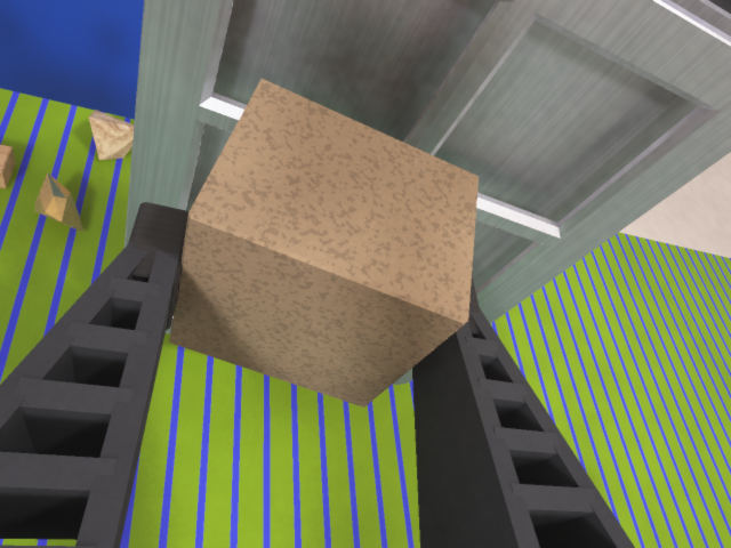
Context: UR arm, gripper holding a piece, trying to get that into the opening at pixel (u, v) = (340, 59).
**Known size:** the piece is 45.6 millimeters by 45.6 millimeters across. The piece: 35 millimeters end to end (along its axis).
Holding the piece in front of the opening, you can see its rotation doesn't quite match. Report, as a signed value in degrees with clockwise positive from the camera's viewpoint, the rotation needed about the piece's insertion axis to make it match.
+2.7 degrees
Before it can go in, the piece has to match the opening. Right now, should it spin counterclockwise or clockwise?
clockwise
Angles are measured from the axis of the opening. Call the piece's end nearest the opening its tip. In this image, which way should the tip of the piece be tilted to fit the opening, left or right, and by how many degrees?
Left, 7.7 degrees
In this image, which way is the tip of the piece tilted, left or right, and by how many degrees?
Right, 7.7 degrees
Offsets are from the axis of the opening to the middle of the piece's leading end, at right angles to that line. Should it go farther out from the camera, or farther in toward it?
Farther in toward the camera, 22.9 mm.
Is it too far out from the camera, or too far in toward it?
Too far out from the camera, 22.9 mm.
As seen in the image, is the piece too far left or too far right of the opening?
Too far right
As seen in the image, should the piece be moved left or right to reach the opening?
Left
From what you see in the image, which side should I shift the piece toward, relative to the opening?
The left
